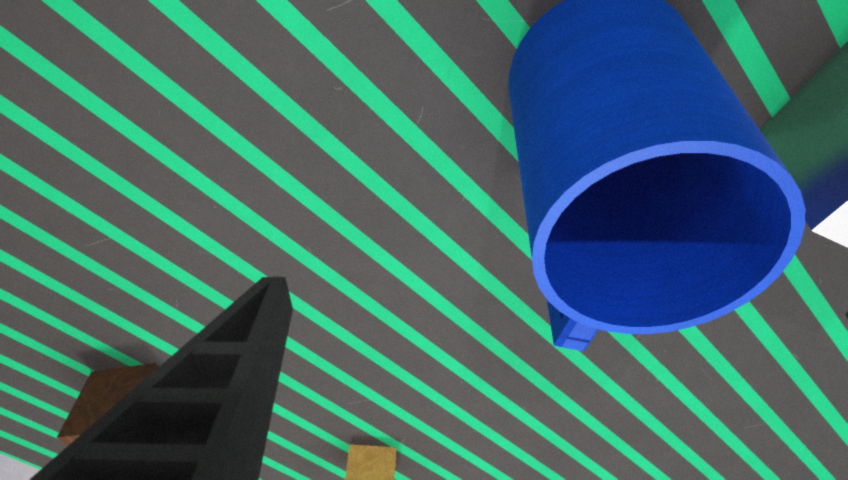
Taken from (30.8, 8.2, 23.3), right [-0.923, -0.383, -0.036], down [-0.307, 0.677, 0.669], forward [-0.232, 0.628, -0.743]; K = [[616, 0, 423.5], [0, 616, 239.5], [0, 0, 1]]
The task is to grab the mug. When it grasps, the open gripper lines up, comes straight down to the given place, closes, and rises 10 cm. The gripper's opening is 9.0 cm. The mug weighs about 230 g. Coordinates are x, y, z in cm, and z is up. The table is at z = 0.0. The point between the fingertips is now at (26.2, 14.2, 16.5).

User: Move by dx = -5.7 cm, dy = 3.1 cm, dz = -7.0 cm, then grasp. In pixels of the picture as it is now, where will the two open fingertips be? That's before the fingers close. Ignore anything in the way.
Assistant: (494, 242) and (800, 244)

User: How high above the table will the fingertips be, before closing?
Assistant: 9.5 cm

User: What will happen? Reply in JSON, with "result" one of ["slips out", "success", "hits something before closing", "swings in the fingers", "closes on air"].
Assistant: {"result": "success"}

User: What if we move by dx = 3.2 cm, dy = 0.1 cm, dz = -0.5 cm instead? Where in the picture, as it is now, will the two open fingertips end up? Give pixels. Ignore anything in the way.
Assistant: (93, 217) and (671, 219)
